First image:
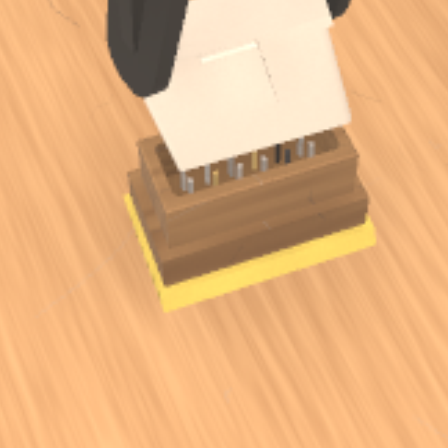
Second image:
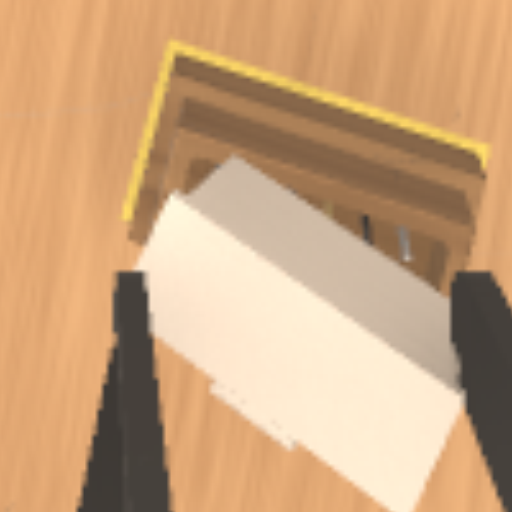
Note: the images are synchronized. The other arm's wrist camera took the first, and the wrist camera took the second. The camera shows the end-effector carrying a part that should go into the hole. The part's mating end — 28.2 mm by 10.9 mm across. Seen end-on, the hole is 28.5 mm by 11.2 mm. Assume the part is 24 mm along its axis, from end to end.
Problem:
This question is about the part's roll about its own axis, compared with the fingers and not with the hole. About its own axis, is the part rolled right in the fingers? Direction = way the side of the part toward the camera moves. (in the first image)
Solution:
No

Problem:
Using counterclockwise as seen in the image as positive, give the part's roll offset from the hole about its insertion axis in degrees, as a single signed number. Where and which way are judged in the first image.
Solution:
-11

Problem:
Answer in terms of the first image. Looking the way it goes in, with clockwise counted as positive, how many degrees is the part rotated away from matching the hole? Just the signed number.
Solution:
+11

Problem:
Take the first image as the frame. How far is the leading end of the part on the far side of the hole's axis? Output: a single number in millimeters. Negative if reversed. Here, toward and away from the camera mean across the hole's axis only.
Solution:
1
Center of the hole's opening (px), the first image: (247, 146)
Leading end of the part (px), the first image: (259, 123)
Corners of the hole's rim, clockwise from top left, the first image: (153, 145), (315, 98), (341, 147), (174, 198)
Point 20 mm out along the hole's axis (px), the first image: (247, 62)
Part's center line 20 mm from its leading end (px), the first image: (227, 36)
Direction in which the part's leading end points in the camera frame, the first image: [0.25, 0.58, 0.77]
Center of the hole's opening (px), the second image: (306, 250)
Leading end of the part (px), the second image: (327, 280)
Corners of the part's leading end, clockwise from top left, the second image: (231, 151), (477, 316), (429, 418), (186, 245)
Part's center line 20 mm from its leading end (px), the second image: (291, 338)
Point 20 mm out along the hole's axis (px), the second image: (311, 342)
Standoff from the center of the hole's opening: 5 mm
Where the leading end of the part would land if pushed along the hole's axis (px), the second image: (325, 257)
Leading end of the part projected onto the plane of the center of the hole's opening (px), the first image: (259, 143)
